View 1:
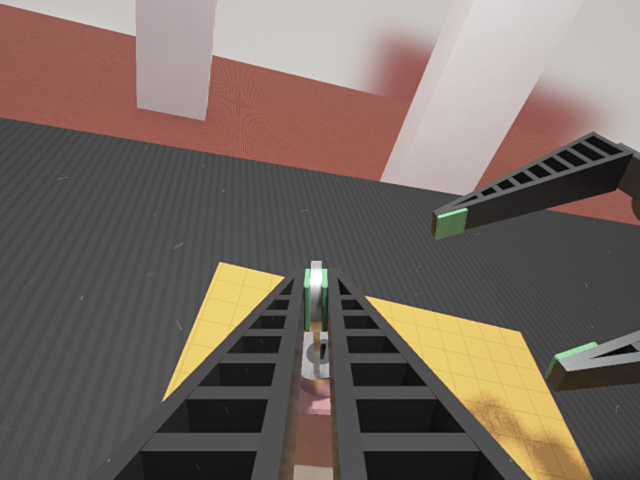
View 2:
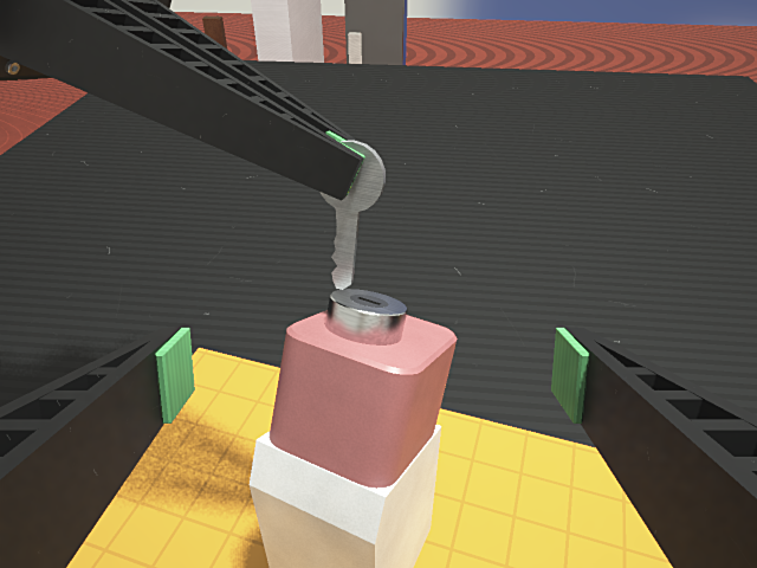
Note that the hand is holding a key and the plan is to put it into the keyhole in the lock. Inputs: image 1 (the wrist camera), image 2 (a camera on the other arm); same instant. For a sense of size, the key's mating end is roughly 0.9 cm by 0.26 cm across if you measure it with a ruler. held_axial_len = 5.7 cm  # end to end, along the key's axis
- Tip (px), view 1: x=316, y=372
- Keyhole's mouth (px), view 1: x=322, y=351
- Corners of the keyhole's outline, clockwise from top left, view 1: x=320, y=343, x=326, y=343, x=323, y=359, x=317, y=359
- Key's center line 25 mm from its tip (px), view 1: x=316, y=331
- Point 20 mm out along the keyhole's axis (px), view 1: x=313, y=319
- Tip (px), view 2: x=340, y=287
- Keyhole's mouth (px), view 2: x=369, y=301
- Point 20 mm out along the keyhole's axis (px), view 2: x=379, y=250
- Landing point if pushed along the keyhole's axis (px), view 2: x=339, y=291
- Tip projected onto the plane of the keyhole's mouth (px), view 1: x=317, y=374
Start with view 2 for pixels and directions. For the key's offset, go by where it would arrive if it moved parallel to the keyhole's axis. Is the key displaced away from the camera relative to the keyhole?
Yes
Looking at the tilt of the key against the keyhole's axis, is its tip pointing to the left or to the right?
Right
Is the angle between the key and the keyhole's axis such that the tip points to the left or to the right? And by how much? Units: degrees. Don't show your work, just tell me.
5° right
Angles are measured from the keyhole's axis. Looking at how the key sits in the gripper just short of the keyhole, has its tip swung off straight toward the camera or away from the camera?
Its tip has swung 10° away from the camera.
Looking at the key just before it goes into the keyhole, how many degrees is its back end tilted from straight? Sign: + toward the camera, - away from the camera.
+10°
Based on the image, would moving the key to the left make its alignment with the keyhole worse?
Yes
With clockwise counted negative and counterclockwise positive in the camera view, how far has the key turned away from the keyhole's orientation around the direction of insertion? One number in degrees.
+10°
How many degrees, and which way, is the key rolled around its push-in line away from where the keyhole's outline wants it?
10° counterclockwise.
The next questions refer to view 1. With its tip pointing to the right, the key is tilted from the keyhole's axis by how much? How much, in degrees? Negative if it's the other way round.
-10
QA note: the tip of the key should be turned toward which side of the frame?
Right
